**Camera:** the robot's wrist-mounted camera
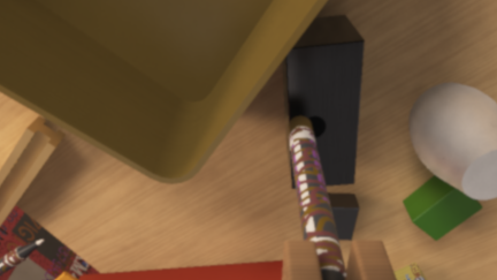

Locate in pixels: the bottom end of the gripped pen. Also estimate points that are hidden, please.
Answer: x=299, y=126

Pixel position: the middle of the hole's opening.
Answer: x=314, y=127

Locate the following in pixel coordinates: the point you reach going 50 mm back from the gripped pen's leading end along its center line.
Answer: x=311, y=192

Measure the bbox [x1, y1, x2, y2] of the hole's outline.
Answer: [302, 116, 325, 138]

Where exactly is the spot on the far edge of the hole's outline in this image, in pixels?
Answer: x=316, y=137

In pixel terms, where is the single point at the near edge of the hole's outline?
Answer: x=311, y=116

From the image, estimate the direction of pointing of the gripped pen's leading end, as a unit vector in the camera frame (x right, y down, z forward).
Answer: [0.00, -0.65, 0.76]

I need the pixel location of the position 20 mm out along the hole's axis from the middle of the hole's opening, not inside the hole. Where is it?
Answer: x=319, y=148

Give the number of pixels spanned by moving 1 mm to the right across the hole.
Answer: 2.3

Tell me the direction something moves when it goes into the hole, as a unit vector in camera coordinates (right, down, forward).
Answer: [0.00, -0.64, 0.77]

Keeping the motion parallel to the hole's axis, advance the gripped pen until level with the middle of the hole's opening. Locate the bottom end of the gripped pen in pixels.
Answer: x=298, y=119

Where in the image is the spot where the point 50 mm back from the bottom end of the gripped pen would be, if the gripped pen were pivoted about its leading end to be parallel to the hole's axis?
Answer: x=312, y=191

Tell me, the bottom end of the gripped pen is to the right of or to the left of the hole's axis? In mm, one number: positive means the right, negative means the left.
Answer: -6.0

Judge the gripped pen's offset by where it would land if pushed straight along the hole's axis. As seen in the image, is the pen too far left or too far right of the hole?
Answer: Too far left

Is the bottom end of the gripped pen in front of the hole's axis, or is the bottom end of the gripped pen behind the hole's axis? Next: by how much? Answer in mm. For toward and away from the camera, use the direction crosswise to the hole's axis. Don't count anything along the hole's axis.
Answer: in front, 5.4 mm

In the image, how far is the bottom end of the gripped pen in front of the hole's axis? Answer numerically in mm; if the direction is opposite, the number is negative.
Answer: +5.4

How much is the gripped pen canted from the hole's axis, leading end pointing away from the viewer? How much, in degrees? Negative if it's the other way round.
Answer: 0
